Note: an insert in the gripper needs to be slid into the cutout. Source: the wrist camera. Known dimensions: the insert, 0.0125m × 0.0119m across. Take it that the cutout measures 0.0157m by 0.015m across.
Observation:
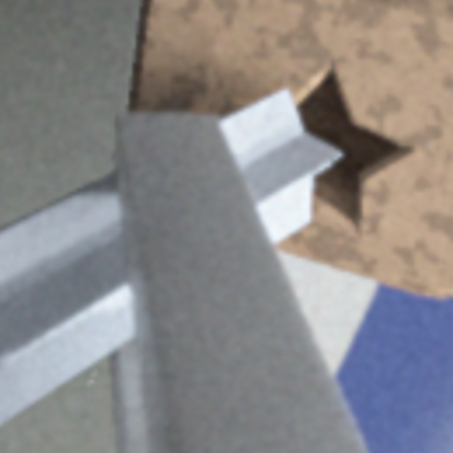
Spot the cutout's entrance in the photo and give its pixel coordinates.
(314, 151)
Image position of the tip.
(281, 153)
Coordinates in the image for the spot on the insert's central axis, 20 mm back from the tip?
(168, 217)
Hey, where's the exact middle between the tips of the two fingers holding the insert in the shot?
(158, 212)
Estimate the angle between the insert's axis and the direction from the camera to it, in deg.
32
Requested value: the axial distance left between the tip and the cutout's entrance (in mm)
3
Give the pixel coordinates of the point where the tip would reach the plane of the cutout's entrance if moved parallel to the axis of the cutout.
(289, 142)
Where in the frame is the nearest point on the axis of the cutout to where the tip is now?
(306, 162)
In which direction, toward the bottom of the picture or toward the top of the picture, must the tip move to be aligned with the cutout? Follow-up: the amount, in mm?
0 mm
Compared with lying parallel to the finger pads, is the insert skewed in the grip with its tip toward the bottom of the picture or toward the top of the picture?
down
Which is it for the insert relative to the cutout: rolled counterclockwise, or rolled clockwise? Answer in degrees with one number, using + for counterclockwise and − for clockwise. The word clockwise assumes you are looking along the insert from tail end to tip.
4
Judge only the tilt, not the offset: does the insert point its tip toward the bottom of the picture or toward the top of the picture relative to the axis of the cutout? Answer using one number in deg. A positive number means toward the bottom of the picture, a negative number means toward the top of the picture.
5
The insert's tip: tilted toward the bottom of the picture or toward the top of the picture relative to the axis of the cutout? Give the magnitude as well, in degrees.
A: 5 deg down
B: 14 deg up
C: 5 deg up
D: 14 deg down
A
